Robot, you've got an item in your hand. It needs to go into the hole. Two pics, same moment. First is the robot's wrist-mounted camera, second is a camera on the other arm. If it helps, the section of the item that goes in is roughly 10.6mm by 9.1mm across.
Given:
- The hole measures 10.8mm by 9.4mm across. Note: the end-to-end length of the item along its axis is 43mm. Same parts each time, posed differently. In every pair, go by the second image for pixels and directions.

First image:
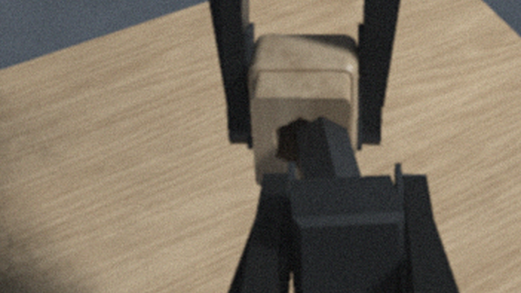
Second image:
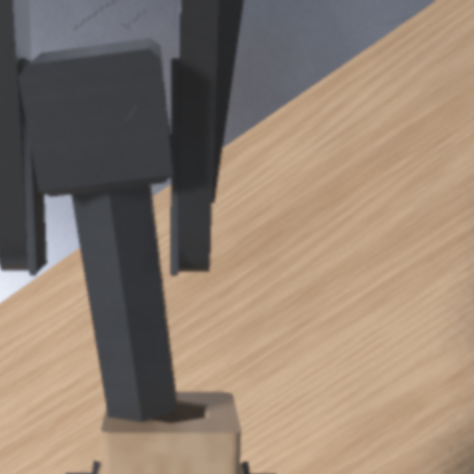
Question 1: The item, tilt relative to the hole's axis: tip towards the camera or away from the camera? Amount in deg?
10° away
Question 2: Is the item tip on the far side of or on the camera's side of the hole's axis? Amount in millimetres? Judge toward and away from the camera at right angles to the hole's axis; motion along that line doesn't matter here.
0.9 mm to the camera's side
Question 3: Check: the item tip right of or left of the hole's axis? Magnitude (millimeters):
3.8 mm left
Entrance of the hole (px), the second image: (171, 410)

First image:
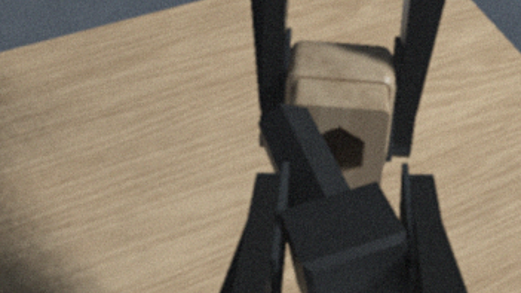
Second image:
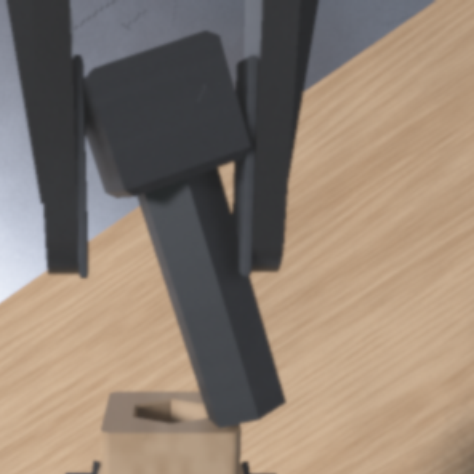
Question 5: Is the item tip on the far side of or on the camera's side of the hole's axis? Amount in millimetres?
5.3 mm to the camera's side
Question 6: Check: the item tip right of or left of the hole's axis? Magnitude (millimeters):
9.9 mm right
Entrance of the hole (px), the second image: (171, 410)
